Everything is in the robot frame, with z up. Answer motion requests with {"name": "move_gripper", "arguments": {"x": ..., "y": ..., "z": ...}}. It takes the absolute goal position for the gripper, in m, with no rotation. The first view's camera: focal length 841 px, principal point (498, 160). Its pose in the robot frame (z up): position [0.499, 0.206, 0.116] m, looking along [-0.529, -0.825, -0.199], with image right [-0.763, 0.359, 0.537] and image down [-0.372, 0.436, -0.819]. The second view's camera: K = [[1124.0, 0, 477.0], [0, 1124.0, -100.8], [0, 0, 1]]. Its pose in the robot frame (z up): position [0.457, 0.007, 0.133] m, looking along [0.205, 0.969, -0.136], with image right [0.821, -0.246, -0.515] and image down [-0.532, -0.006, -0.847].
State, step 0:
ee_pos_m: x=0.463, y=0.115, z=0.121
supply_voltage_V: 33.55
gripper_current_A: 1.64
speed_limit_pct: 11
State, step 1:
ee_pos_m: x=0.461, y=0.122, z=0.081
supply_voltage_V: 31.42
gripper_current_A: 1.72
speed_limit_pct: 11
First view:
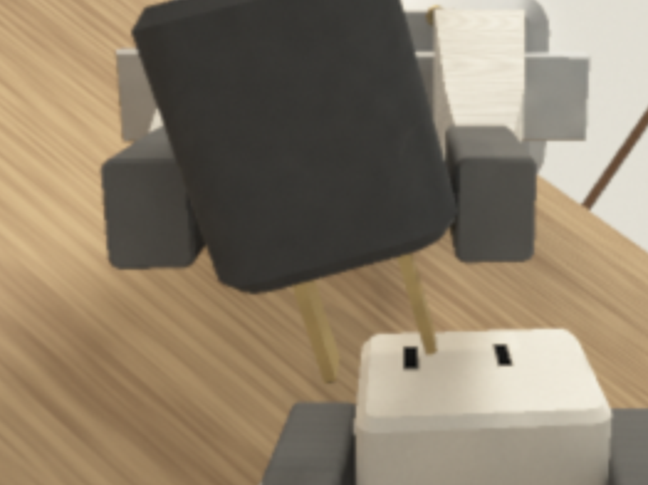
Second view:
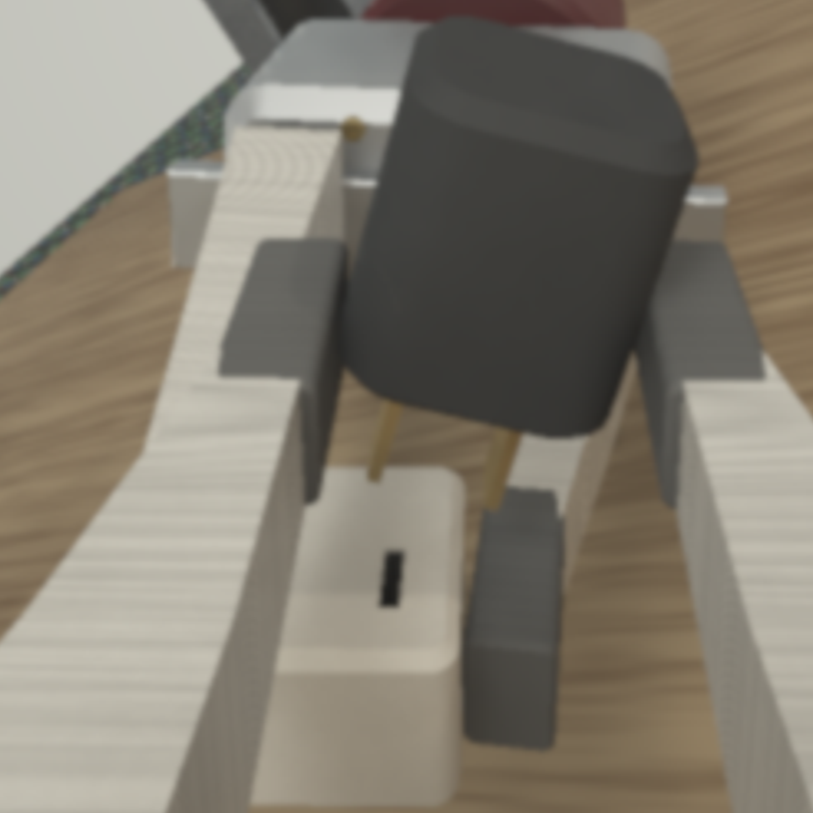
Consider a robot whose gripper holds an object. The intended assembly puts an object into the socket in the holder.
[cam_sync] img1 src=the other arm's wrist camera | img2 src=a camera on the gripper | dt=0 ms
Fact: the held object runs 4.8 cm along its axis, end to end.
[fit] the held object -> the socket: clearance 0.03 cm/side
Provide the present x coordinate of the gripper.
0.461
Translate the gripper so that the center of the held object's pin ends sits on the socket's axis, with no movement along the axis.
{"name": "move_gripper", "arguments": {"x": 0.450, "y": 0.116, "z": 0.086}}
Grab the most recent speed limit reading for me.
11%
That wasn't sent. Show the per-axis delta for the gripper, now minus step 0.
x=-0.002, y=0.007, z=-0.040
